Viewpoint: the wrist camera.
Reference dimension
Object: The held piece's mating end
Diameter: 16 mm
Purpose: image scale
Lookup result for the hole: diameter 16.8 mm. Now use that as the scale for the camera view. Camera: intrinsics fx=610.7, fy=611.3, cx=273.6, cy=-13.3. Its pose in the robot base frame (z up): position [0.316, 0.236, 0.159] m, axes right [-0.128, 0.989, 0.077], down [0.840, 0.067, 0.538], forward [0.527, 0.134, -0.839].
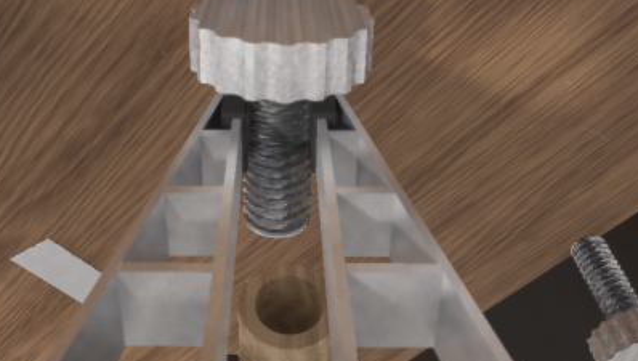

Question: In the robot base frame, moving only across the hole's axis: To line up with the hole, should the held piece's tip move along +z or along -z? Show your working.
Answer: Move right ≈ 3.0 mm, along [-0.13, 0.99, 0.09]
Move farther from the camera ≈ -2.1 mm, along [0.18, 0.12, -0.98]
z: 3.0 × 0.09 + -2.1 × -0.98 = 2.3 mm
So: +z
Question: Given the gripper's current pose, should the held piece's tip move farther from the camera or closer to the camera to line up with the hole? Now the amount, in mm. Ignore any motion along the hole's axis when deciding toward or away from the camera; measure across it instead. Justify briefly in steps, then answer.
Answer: Tip at [276, 217], hole at [289, 303]
Gap along the axis ≈ 24.6 mm
Pushed straight in, it lands at [276, 296]
Its miss has a component of 7.3 px farther from the camera
Scale that way ≈ 3.45 px/mm
Offset = 7.3 / 3.45 = 2.1 mm
So: 2.1 mm closer
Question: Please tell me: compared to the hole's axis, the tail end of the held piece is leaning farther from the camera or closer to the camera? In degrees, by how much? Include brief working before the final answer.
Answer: Tip at [276, 217]
30 mm back along its center line: [279, 99]
If it were straight, that would be at [276, 105]
The difference has a component of 7.3 px farther from the camera
At about 2.51 px/mm, that's 7.3 / 2.51 = 2.9 mm
Its tail end leans asin(2.9 / 30) = 6° that way, so its tip points closer to the camera
So: 6 deg farther
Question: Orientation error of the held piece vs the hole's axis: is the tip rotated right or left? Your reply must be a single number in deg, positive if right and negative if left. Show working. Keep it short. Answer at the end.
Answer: Tip at [276, 217]
30 mm back along its center line: [279, 99]
If it were straight, that would be at [276, 105]
The difference has a component of 2.8 px right
At about 4.63 px/mm, that's 2.8 / 4.63 = 0.6 mm
Its tail end leans asin(0.6 / 30) = 1° that way, so its tip points left
So: -1
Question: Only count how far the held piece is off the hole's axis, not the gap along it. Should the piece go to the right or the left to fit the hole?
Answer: It should go to the right.
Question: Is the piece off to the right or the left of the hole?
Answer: It's off to the left.
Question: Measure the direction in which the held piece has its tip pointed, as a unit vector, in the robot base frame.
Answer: [0.95, 0.08, 0.29]
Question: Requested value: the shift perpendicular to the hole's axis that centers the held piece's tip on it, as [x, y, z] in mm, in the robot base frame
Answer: [-0.8, 2.7, 2.3]
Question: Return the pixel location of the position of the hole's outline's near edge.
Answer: [289, 334]
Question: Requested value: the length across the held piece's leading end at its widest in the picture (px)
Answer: 62
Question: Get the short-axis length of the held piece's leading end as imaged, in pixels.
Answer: 40
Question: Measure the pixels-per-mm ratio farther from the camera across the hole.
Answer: 3.5
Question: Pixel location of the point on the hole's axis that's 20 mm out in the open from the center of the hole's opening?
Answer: [289, 239]
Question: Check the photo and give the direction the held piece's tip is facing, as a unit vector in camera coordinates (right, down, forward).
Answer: [-0.02, 0.96, 0.27]
